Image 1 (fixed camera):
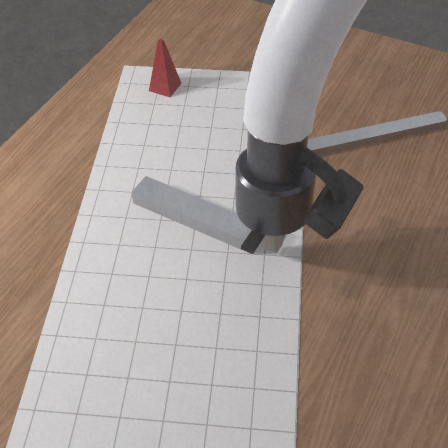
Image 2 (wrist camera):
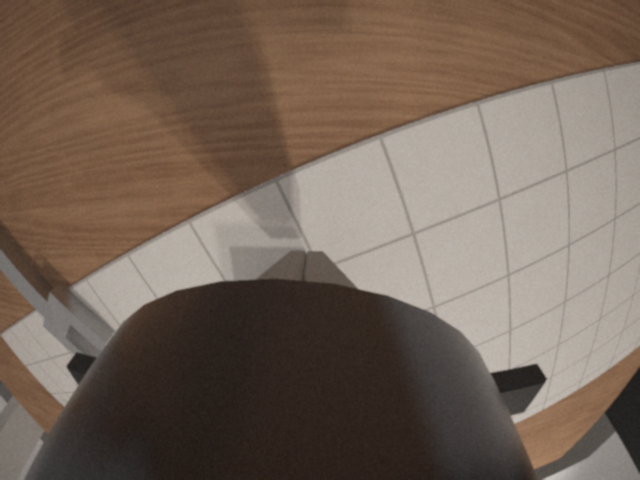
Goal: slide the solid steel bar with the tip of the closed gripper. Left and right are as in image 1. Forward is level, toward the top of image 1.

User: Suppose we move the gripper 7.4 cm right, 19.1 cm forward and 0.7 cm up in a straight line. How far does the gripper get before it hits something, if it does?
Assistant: All the way
